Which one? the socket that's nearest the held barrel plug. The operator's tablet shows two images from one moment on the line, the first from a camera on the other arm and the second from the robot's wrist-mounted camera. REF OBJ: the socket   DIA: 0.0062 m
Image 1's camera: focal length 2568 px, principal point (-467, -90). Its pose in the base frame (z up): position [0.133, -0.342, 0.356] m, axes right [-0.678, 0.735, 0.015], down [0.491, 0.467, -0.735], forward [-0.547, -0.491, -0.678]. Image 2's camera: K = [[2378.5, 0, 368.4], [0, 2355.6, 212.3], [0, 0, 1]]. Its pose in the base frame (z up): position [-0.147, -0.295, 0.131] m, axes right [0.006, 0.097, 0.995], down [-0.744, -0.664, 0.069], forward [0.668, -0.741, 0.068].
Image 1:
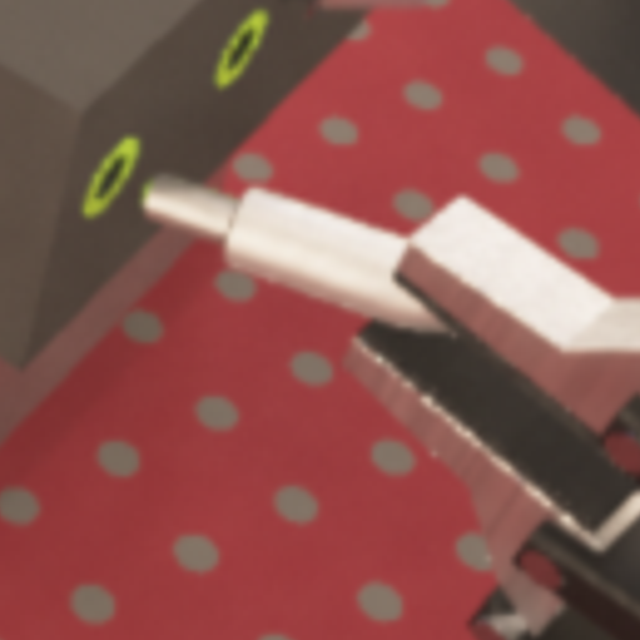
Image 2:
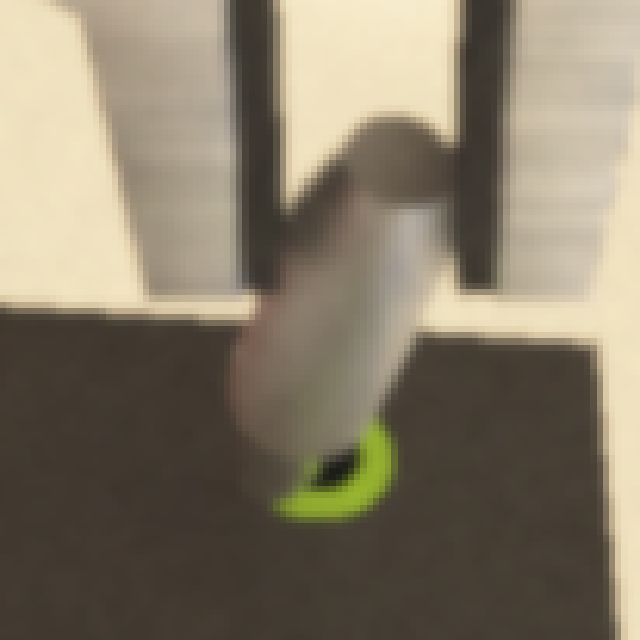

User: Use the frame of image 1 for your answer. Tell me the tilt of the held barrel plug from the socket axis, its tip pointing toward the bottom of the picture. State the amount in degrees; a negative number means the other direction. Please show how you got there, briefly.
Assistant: Tip at (148, 192)
20 mm back along its center line: (320, 254)
If it were straight, that would be at (303, 287)
The difference has a component of 37.5 px toward the top of the picture
At about 9.11 px/mm, that's 37.5 / 9.11 = 4.1 mm
Its rear end leans asin(4.1 / 20) = 12° that way, so its tip points toward the bottom of the picture
Final answer: 12
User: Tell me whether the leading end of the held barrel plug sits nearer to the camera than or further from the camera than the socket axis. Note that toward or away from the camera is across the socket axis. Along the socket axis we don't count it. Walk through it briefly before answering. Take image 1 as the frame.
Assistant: Image 1: tip at (148, 192), socket at (110, 177)
Image 2: tip at (268, 469), socket at (316, 455)
Let g be the gap along the axis, d the offset away from image 1's camera, and s the offset downward in image 1
s ≈ -0.7 mm
In image 1 it looks 4.4 mm out along the axis: 0.96 g + 0.27 d = 4.4
In image 2 it looks -1.3 mm out along the axis: 0.59 g - 0.58 d + 0.56 s = -1.3
Solving: g = 3.2 mm, d = 4.8 mm
Final answer: further
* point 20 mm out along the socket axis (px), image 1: (266, 272)
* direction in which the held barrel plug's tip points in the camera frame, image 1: [-0.83, -0.28, 0.48]
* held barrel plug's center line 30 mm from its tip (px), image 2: (371, 230)
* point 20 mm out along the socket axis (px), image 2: (342, 260)
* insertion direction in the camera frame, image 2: [-0.10, 0.66, 0.74]
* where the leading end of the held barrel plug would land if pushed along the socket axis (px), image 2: (264, 498)
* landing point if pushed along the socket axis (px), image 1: (124, 178)
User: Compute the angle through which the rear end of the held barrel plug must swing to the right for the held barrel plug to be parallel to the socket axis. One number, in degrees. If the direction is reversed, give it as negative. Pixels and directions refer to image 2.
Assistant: -8
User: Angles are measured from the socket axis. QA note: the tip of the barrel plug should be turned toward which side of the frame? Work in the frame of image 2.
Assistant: Right
